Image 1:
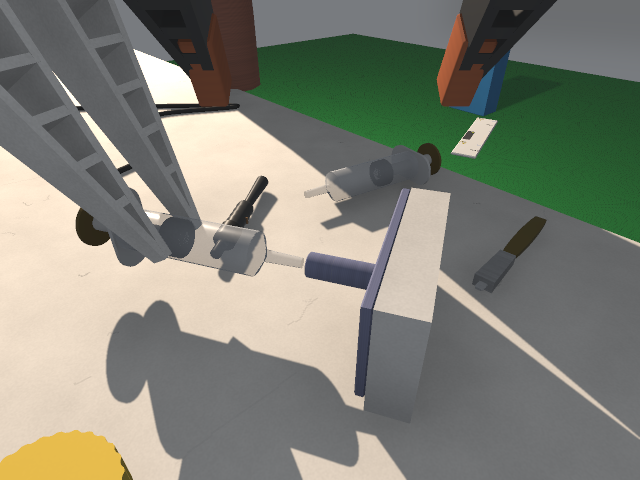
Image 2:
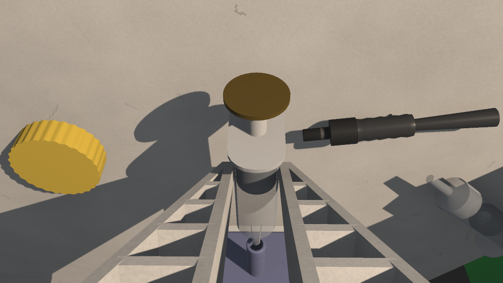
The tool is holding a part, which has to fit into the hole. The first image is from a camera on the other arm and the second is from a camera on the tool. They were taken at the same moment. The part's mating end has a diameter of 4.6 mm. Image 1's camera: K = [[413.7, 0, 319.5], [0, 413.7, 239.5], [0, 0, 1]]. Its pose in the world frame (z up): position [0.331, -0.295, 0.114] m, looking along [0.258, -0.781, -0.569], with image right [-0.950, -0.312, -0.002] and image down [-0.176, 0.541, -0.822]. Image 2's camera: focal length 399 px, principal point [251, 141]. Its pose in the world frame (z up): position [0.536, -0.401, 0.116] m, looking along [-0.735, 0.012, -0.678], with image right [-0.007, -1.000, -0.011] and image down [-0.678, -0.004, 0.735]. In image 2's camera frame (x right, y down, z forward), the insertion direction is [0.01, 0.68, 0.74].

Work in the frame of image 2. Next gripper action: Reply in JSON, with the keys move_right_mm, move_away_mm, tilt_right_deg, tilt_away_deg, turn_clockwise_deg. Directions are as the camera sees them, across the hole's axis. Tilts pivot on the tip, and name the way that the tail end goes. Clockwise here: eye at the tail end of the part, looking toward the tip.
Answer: {"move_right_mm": 0.0, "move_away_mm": 0.0, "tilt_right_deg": 0, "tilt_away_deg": 0, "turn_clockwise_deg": 0}
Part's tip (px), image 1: [302, 263]
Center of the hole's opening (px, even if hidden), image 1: [308, 264]
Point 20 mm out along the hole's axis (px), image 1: [255, 253]
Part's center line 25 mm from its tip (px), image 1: [237, 249]
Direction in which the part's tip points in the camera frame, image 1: [0.95, 0.18, -0.26]
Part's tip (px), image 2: [256, 241]
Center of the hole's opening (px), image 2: [256, 244]
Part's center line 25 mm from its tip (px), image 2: [256, 211]
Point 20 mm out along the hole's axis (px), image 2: [256, 220]
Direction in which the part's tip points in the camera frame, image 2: [0.01, 0.68, 0.74]
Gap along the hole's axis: 2.2 mm
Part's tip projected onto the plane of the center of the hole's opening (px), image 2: [256, 244]
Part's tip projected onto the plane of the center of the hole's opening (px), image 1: [308, 264]
